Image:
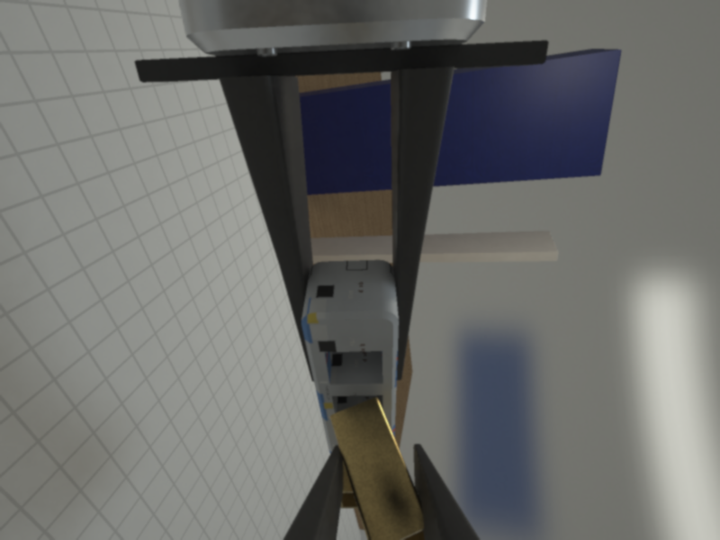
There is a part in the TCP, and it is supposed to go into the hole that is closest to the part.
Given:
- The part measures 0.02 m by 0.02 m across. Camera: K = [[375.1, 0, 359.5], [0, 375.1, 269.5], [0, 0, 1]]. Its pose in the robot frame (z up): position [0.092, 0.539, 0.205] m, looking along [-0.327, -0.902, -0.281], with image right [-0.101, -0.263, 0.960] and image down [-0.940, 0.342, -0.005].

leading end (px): (357, 416)
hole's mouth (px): (358, 408)
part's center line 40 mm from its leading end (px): (396, 525)
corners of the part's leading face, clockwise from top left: (329, 415), (377, 396), (382, 417), (338, 435)
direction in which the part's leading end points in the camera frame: [-0.33, -0.64, 0.70]
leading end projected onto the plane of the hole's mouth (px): (357, 402)
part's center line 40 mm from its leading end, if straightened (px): (355, 532)
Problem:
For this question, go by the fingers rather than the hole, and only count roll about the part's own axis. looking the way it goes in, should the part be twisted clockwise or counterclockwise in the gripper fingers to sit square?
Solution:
clockwise
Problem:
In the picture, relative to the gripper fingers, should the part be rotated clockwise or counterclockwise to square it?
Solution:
It should be rotated clockwise.
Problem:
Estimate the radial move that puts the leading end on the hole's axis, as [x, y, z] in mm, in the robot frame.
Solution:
[-5.1, -1.9, -0.6]
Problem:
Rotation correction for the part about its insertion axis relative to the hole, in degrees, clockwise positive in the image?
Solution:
+6.0
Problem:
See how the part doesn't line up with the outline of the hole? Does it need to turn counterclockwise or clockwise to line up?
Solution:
clockwise
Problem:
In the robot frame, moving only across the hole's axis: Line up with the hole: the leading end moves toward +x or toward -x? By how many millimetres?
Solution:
-x, 5.1 mm
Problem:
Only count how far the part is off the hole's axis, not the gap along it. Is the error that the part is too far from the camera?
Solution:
No
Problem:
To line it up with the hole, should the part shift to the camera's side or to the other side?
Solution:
the other side
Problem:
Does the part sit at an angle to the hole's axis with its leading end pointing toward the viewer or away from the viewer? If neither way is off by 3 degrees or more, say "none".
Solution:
none
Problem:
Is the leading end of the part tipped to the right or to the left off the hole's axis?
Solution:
left
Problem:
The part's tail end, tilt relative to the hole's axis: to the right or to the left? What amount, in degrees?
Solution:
right, 19.9 degrees
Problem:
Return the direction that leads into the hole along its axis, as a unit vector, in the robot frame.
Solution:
[0.36, -0.91, -0.20]
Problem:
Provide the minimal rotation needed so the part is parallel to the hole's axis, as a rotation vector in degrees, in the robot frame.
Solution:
[-18, -6, -5]
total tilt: 20.0 degrees
